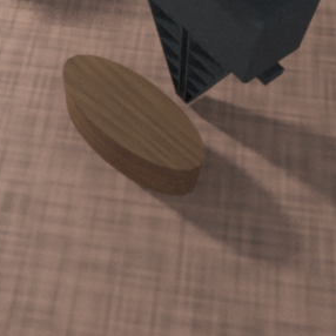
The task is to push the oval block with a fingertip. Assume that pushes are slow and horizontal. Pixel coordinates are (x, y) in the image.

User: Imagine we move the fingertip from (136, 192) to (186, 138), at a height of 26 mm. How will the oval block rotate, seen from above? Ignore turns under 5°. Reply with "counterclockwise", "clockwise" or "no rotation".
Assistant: counterclockwise
